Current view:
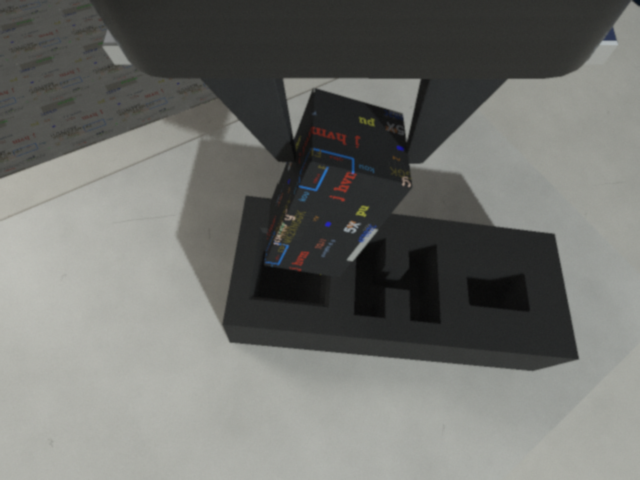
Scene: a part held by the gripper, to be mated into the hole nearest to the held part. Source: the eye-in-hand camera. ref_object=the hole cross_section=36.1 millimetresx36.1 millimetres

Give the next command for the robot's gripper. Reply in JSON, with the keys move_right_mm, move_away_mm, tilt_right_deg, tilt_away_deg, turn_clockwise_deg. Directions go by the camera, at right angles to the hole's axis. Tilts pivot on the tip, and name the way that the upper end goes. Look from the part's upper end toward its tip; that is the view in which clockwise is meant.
{"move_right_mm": -3.0, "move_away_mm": 0.7, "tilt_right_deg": -11, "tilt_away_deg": -7, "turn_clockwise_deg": 2}

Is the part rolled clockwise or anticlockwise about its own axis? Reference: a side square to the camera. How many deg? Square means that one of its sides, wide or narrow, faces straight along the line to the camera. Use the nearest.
22° anticlockwise

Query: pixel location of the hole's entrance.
(293, 266)

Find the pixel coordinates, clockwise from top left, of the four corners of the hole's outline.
(263, 231), (329, 239), (324, 303), (253, 295)

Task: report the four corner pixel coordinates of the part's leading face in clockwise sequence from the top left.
(271, 202), (337, 216), (337, 276), (265, 264)

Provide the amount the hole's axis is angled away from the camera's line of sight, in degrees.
22

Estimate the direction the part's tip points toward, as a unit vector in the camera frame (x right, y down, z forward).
[-0.32, 0.50, 0.81]

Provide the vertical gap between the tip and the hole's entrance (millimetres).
35.8

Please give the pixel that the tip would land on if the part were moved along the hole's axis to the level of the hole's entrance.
(298, 268)

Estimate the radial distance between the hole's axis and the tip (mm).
3.1
